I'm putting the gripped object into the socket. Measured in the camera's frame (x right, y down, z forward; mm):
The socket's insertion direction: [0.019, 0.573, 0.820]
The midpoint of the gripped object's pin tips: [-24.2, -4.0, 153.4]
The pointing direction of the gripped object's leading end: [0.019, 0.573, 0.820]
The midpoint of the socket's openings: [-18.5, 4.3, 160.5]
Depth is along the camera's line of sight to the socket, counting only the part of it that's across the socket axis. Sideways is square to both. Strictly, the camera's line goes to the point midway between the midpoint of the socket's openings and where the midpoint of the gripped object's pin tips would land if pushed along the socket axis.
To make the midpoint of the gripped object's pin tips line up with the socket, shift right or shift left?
right
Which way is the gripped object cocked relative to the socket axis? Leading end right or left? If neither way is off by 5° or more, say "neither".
neither
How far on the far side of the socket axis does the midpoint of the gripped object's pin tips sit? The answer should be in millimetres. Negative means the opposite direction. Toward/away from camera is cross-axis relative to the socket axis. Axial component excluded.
4.1
